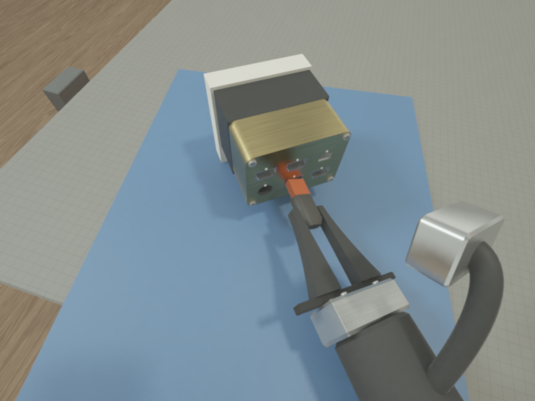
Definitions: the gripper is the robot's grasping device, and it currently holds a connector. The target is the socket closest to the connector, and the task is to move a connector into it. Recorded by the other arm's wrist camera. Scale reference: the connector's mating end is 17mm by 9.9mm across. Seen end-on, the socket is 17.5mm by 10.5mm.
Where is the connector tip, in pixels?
(293, 182)

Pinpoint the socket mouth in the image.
(293, 181)

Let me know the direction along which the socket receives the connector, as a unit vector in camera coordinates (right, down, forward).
[-0.37, -0.80, 0.47]

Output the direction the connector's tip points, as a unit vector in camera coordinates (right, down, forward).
[-0.33, -0.83, 0.45]

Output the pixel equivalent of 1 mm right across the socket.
1.1

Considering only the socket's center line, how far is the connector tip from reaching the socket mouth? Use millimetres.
0.5 mm

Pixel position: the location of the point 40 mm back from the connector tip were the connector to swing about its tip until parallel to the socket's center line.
(311, 216)

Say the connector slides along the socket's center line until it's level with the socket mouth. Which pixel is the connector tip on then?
(293, 181)

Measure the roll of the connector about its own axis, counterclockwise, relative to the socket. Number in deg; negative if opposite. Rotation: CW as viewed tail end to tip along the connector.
-21

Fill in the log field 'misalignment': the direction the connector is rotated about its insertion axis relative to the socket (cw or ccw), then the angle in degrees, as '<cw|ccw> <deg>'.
cw 21
